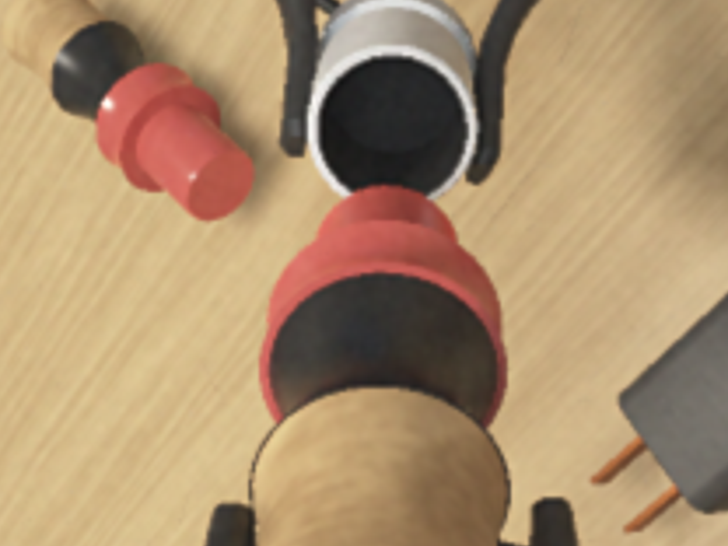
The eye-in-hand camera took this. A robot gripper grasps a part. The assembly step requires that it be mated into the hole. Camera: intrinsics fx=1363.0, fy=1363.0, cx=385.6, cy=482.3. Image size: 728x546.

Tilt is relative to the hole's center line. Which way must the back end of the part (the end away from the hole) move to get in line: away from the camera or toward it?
Toward it
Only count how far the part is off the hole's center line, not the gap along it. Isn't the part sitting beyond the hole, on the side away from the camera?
Yes
